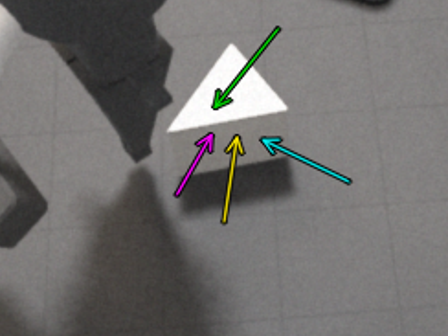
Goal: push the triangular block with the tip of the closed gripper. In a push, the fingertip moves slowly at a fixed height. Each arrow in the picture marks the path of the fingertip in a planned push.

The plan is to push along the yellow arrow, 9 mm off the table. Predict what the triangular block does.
It slides along with almost no turn.
